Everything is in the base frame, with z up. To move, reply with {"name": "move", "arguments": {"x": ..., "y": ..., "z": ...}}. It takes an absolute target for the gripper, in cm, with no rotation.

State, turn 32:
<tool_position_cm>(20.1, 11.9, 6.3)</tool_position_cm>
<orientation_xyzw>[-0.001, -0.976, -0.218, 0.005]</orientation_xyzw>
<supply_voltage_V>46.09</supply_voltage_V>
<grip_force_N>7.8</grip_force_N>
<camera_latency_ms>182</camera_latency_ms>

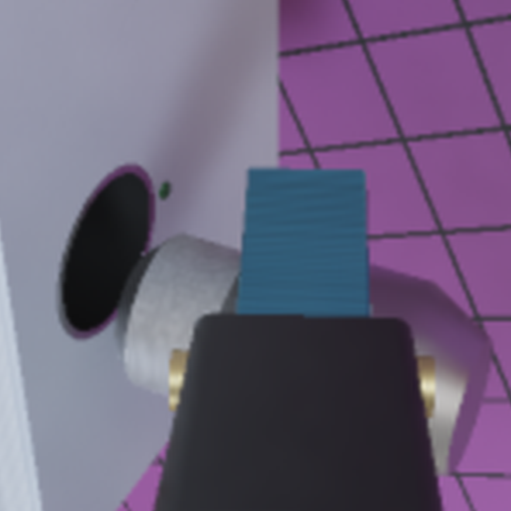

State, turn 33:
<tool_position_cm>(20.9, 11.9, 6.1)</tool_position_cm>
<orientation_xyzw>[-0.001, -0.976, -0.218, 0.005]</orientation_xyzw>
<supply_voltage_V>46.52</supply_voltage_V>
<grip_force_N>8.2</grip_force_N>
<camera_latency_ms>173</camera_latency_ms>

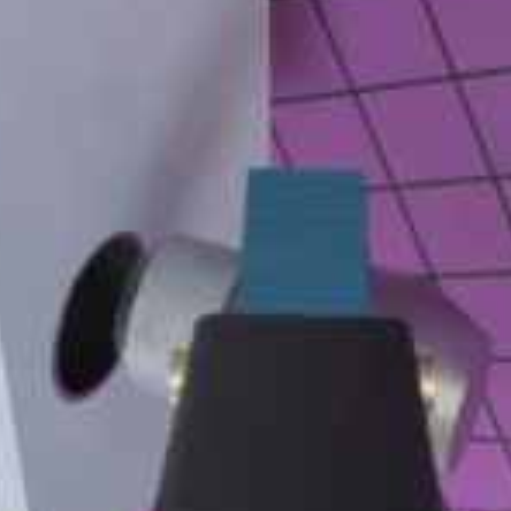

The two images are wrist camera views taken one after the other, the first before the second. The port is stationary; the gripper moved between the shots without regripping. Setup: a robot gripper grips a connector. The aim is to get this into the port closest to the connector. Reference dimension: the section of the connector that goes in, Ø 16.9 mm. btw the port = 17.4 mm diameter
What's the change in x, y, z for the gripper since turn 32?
(0.8, 0.0, -0.2)
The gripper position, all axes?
(20.9, 11.9, 6.1)
